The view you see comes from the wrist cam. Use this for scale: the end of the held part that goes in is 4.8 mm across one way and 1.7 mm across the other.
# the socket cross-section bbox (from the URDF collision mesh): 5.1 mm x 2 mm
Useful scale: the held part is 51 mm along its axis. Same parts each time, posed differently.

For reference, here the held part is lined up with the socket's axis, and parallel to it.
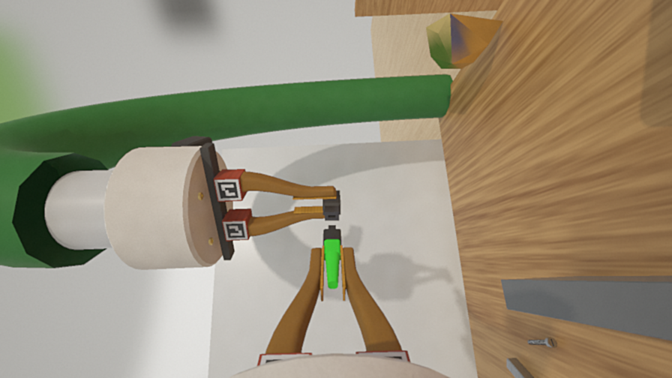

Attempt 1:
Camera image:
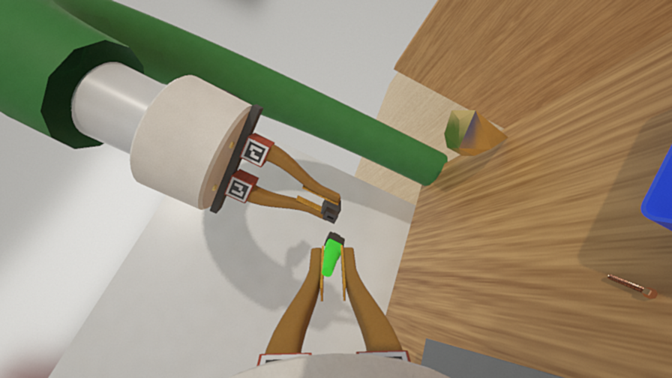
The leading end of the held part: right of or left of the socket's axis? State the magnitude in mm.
Right, 4.9 mm

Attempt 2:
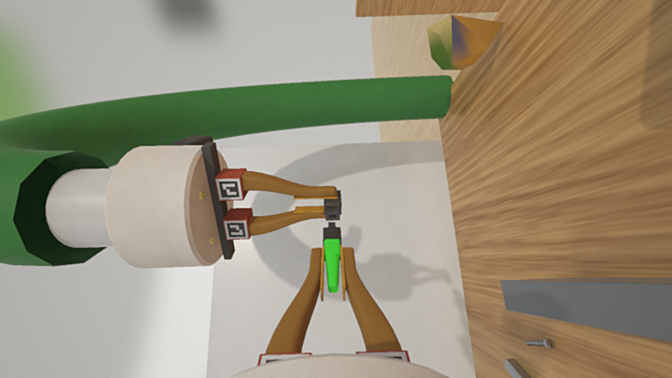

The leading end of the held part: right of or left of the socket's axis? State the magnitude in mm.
Left, 0.7 mm

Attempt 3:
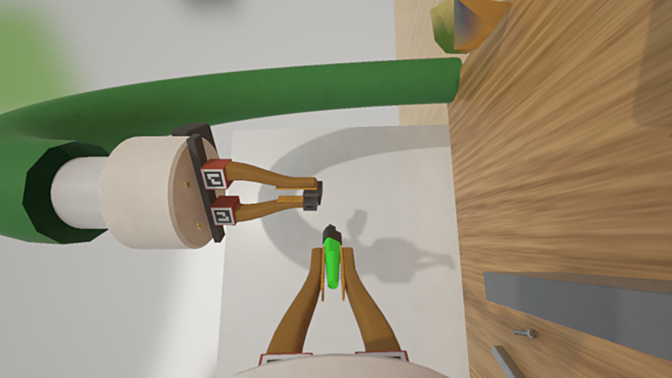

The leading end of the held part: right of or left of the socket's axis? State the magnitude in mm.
Right, 16.5 mm

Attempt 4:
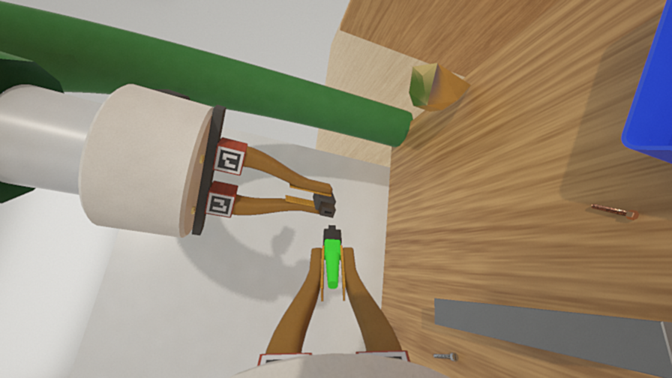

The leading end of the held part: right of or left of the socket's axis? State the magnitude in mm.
0.0 mm

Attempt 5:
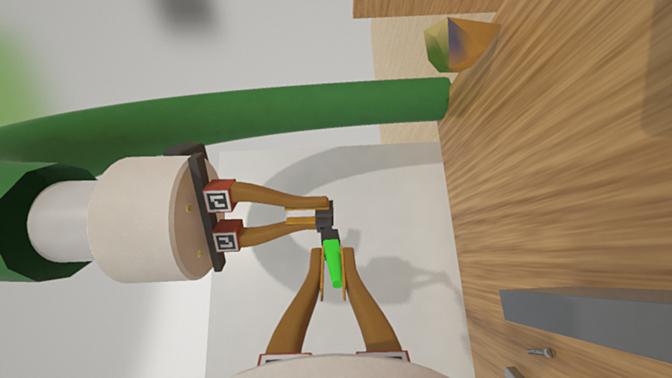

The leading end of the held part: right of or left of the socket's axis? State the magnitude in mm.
Right, 2.6 mm

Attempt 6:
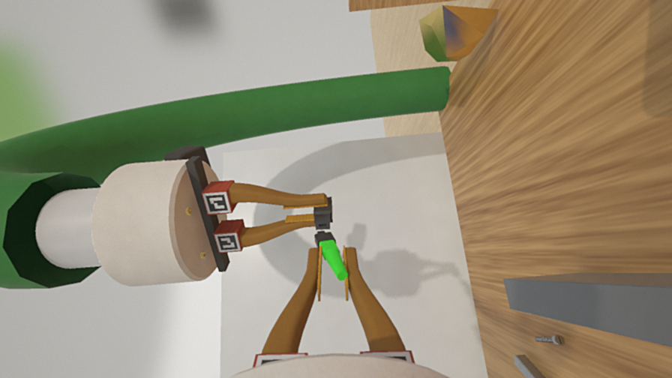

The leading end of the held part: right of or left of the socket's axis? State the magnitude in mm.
Left, 1.1 mm

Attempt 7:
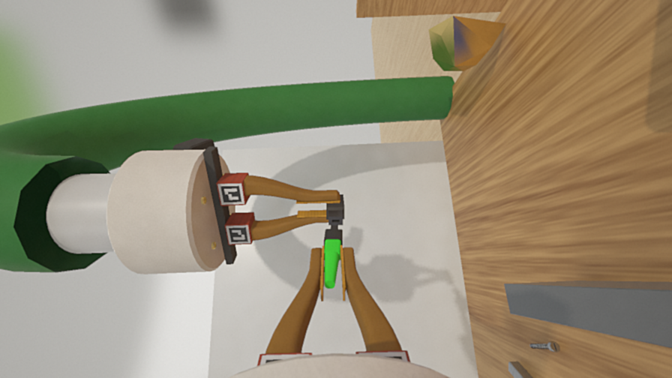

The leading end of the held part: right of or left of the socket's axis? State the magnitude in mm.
Left, 0.9 mm
